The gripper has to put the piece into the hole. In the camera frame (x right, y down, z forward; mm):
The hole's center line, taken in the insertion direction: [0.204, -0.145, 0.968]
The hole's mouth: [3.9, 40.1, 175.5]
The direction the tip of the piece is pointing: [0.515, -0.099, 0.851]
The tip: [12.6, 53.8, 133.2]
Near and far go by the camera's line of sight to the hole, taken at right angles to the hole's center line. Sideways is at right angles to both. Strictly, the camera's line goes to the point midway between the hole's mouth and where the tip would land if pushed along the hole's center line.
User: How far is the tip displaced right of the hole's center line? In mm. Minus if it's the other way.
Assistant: 18.9
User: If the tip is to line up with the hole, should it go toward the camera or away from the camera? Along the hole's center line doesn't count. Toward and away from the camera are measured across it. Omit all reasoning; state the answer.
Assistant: toward
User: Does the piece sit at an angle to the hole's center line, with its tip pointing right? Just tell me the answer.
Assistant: yes
